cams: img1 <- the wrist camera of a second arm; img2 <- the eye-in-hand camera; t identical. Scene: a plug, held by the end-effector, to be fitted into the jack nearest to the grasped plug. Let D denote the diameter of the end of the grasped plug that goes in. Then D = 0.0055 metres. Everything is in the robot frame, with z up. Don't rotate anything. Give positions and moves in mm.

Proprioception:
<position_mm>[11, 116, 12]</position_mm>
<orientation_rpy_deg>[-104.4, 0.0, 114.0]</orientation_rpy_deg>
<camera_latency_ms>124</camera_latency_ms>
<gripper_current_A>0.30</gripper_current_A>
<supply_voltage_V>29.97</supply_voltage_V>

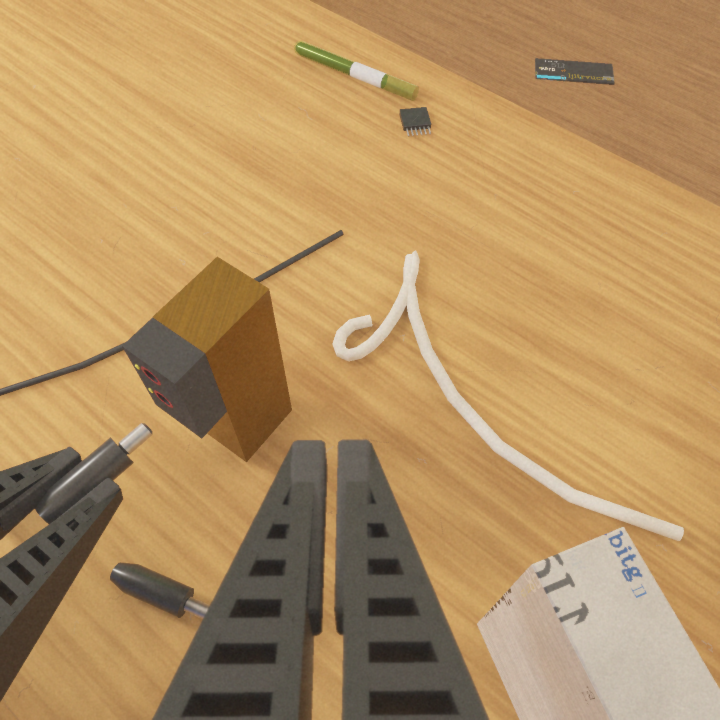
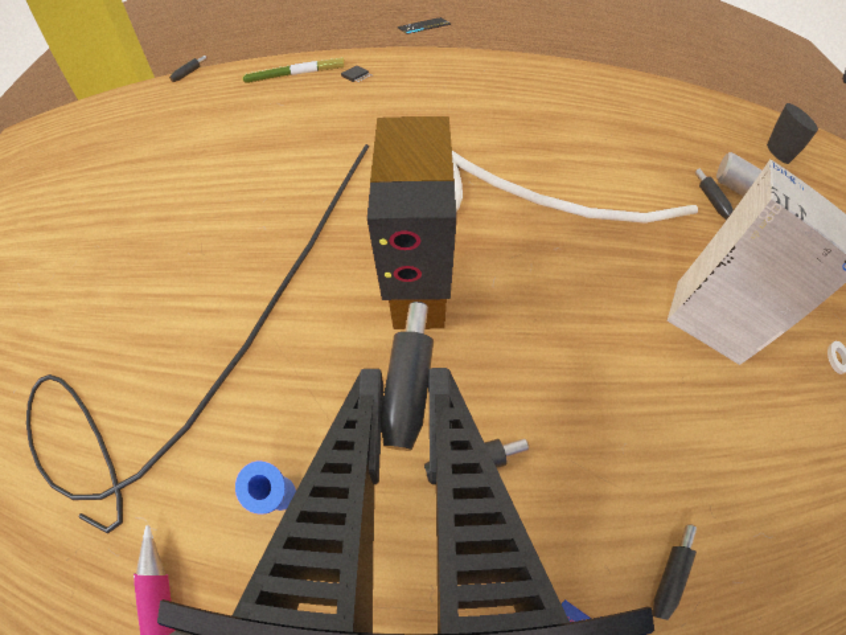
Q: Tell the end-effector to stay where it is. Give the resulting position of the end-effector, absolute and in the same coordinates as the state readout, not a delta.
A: [11, 116, 12]
